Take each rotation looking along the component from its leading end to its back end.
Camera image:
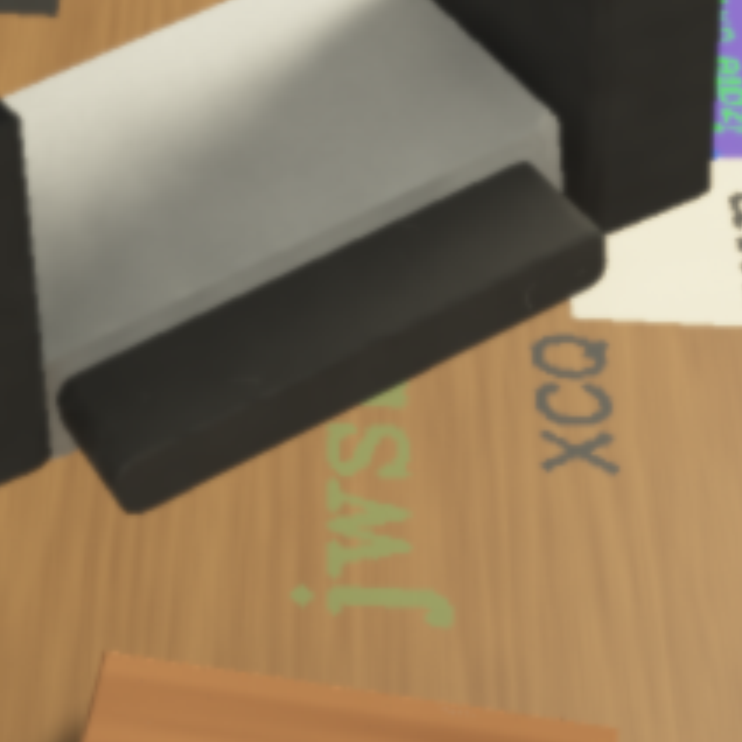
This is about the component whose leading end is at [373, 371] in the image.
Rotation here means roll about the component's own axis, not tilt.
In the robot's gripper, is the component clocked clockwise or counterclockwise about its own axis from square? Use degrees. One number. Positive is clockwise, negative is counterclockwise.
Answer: -10
